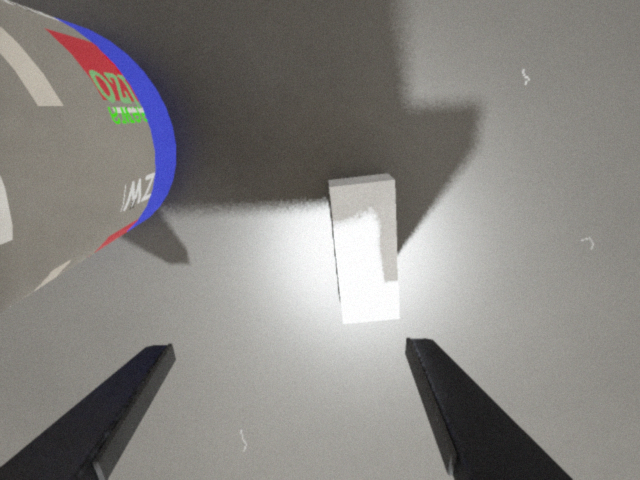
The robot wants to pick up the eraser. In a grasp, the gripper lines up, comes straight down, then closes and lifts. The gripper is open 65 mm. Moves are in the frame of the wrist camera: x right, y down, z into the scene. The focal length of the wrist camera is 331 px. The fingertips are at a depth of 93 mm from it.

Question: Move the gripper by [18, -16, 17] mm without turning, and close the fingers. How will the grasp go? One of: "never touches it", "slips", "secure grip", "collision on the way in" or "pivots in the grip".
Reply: never touches it

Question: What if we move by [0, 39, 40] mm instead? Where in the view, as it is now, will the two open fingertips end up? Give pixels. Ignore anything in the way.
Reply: [218, 413] and [379, 409]

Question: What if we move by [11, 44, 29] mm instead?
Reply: [239, 443] and [416, 439]
